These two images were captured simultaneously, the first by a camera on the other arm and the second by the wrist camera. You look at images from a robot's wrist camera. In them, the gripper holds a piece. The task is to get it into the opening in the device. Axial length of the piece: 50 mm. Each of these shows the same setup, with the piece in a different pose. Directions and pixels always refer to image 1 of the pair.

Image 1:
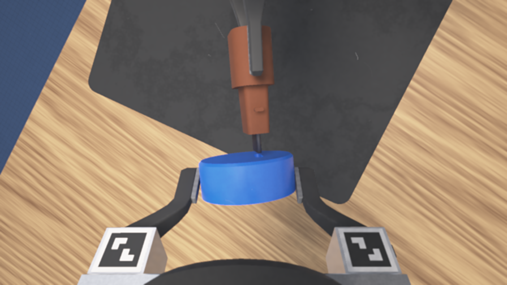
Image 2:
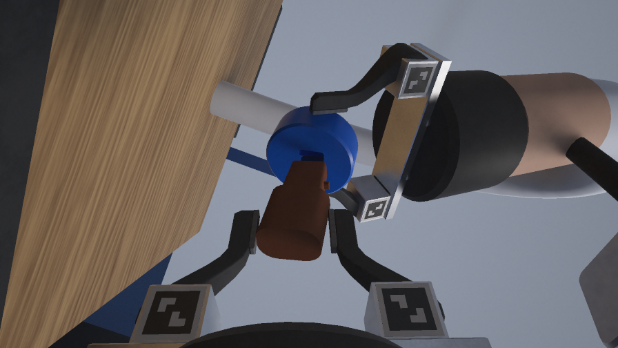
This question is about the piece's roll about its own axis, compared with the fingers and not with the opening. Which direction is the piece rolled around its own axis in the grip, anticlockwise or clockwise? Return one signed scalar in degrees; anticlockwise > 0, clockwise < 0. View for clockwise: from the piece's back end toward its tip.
6
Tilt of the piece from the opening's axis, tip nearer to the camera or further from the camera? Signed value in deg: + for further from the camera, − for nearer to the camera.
3
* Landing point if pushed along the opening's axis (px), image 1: (257, 156)
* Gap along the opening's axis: 2 mm

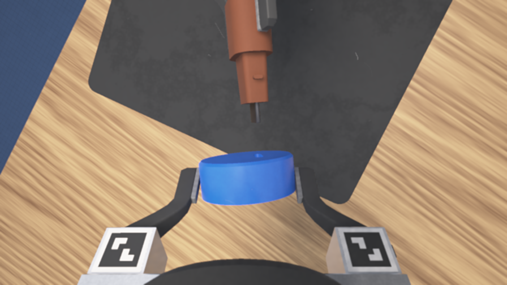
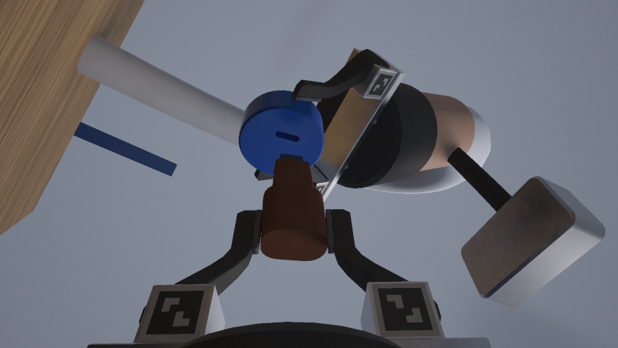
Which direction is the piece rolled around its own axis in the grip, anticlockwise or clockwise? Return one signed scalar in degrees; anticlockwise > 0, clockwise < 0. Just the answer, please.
-11
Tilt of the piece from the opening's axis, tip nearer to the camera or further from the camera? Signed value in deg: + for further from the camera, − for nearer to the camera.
2
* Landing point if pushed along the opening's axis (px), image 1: (258, 156)
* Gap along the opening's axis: 15 mm
